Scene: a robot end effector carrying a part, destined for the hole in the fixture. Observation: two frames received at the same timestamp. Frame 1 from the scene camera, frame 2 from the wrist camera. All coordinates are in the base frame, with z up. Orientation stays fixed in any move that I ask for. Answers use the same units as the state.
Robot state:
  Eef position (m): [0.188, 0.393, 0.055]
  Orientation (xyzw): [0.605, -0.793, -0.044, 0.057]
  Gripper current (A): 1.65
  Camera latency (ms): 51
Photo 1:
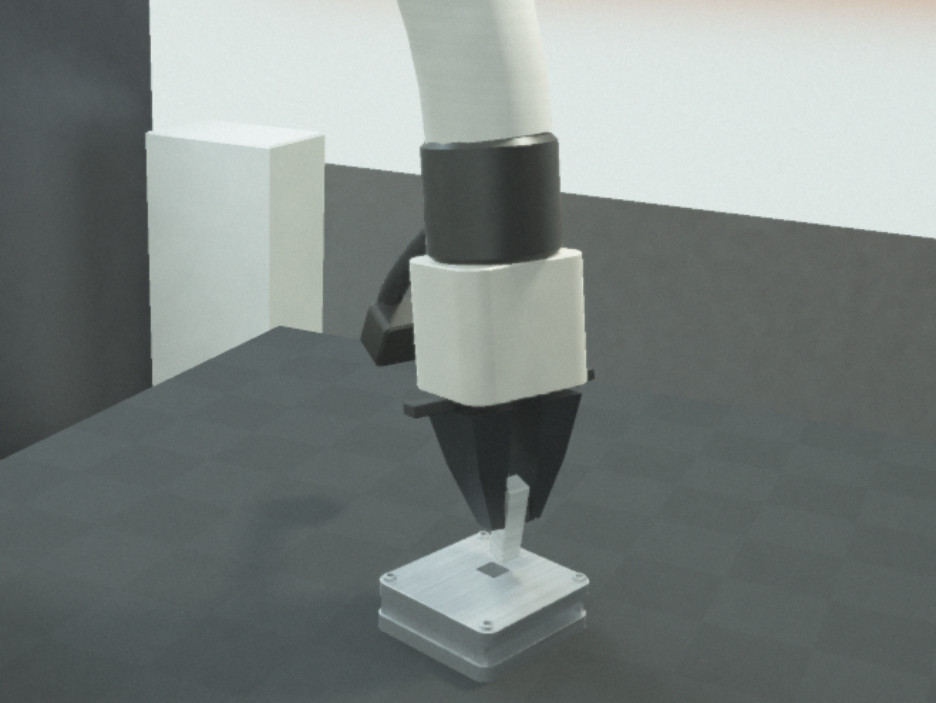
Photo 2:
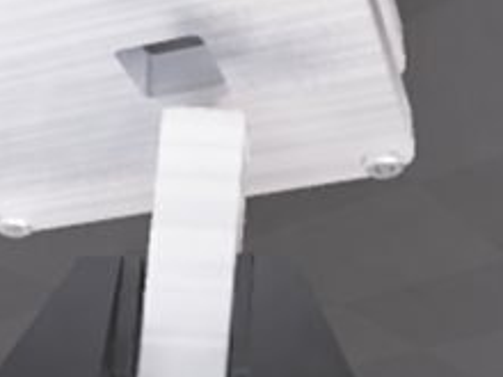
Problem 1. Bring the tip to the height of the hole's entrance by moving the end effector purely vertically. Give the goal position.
[0.188, 0.393, 0.047]

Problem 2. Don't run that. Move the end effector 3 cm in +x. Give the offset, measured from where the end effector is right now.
[0.030, 0.000, 0.000]
